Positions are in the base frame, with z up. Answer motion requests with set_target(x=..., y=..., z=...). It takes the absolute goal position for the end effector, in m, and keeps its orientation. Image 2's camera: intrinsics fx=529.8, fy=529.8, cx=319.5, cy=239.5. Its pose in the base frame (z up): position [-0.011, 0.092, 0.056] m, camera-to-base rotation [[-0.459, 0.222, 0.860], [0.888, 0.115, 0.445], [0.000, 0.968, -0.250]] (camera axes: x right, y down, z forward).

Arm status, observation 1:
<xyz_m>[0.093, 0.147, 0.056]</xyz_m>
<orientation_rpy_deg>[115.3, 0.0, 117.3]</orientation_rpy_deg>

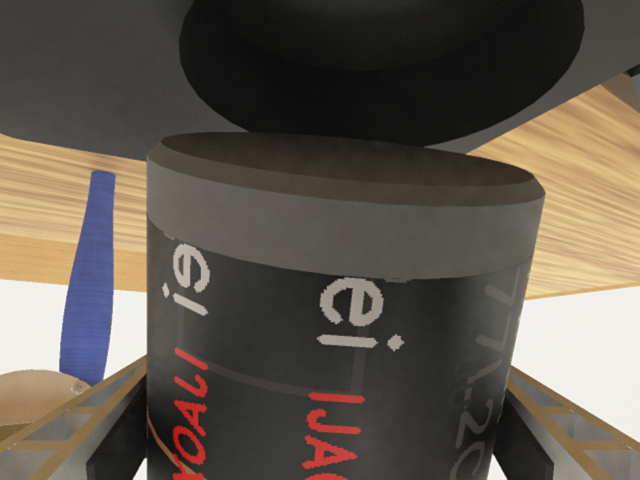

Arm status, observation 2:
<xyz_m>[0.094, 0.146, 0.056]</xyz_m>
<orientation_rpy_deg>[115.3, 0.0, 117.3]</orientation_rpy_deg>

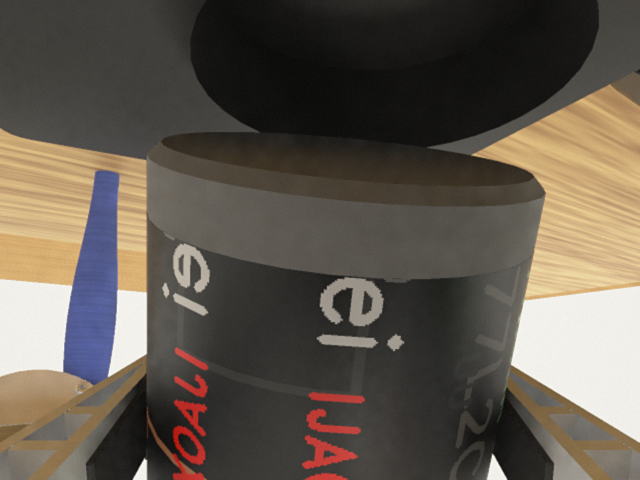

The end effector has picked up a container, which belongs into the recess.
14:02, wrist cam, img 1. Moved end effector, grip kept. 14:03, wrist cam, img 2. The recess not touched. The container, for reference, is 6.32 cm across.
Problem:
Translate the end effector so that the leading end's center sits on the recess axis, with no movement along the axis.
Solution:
set_target(x=0.093, y=0.154, z=0.056)
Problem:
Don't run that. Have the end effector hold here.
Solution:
set_target(x=0.094, y=0.146, z=0.056)
